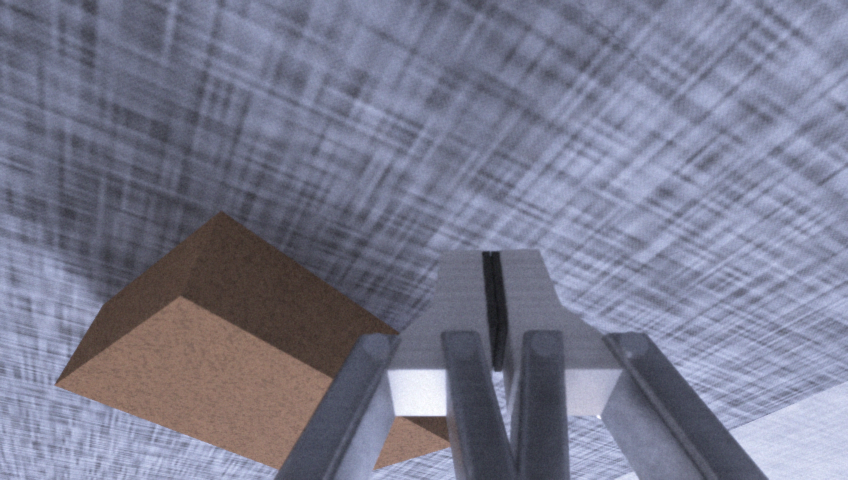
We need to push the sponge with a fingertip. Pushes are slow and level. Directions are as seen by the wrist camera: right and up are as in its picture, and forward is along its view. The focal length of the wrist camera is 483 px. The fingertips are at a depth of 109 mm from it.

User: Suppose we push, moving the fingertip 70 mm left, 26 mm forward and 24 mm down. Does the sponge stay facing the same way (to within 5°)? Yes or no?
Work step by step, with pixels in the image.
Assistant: The push goes from (488, 276) to (226, 355).
In the image, it goes mostly left.
The center of mass is at (281, 376). Projected to the push's height, it's at (280, 382).
The push's line passes above the center of mass.
Pushing left, above the center of mass, turns it counterclockwise.
Answer: No

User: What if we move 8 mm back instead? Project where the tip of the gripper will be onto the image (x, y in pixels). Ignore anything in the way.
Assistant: (493, 279)

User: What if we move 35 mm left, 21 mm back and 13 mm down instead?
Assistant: (310, 353)
